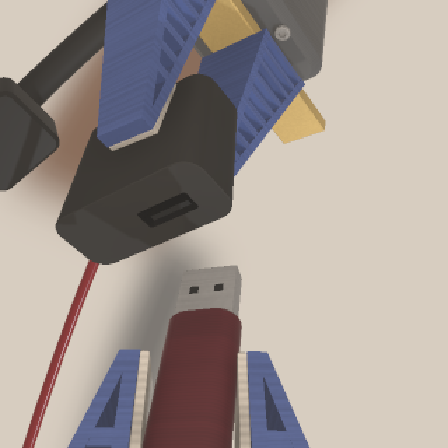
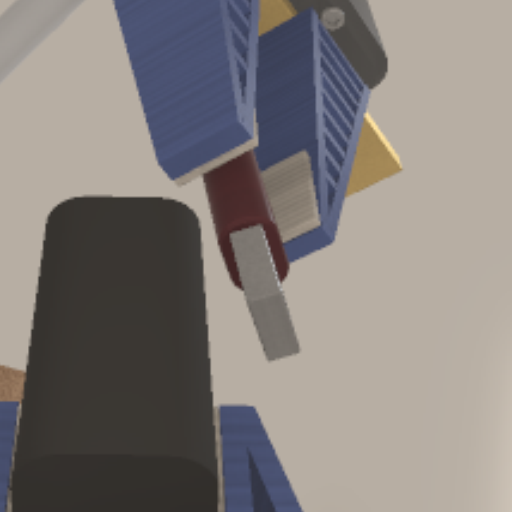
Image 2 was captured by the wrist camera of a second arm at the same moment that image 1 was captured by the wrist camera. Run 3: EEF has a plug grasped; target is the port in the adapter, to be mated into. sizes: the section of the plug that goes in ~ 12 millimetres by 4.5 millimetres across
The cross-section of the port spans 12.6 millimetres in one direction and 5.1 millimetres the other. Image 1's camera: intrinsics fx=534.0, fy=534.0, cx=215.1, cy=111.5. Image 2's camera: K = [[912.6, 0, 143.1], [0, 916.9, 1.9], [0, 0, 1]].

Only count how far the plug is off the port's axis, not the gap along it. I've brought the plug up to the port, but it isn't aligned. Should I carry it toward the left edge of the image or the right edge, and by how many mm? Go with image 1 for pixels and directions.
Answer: The left edge, 11.0 mm
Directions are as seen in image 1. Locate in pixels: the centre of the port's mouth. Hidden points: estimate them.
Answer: [167, 210]
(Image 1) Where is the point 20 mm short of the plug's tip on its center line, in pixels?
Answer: [199, 360]
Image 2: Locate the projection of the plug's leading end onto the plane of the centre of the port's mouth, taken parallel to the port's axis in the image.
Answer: [277, 350]
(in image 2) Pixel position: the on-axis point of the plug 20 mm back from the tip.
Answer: [244, 217]
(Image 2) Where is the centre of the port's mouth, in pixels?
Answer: [129, 354]
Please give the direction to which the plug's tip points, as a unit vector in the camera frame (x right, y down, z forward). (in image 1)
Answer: [0.11, -0.53, 0.84]
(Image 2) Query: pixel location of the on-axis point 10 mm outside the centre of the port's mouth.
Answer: [130, 291]
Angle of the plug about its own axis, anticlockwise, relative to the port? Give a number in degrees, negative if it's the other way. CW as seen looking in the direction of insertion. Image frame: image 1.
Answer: -18
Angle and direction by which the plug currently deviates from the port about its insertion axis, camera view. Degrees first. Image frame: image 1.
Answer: 18° clockwise
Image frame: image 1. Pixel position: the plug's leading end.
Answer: [212, 274]
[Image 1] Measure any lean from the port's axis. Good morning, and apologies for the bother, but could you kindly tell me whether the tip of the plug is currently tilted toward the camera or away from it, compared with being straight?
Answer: Away
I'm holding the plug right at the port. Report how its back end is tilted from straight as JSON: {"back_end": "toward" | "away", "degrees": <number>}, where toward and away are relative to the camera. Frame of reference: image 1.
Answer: {"back_end": "toward", "degrees": 5}
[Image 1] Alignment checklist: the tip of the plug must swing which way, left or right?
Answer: left
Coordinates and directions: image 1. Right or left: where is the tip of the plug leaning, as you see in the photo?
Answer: right
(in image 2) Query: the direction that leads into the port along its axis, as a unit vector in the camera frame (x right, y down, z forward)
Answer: [0.00, 0.49, -0.87]
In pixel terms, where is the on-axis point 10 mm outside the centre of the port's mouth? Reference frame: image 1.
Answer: [160, 250]
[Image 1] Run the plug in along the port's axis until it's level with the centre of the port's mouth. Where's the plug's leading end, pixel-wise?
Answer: [213, 261]
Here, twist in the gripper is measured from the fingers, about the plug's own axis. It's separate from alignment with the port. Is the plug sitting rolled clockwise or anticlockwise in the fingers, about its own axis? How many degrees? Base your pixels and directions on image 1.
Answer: Anticlockwise, 18°
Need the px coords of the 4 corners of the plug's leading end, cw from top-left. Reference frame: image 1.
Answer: [183, 270], [237, 264], [242, 278], [189, 284]
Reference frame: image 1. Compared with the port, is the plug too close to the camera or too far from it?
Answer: Too far
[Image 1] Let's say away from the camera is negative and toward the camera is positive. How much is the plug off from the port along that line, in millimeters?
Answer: -14.5 mm
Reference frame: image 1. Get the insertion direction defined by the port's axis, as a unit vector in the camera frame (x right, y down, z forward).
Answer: [0.06, -0.60, 0.80]
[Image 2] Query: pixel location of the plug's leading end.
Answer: [274, 328]
